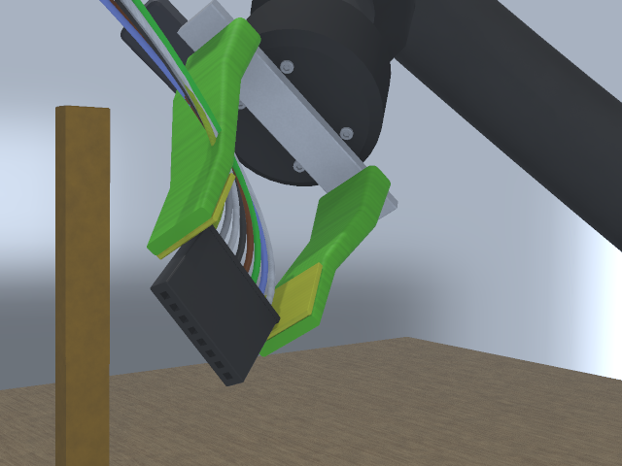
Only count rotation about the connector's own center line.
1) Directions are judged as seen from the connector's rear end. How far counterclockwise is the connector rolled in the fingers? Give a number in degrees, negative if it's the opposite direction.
7
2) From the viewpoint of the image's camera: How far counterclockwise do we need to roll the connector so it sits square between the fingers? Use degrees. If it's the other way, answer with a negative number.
7
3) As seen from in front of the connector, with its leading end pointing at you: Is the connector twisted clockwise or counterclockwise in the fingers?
Clockwise
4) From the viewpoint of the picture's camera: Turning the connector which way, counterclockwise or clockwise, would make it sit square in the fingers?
Counterclockwise
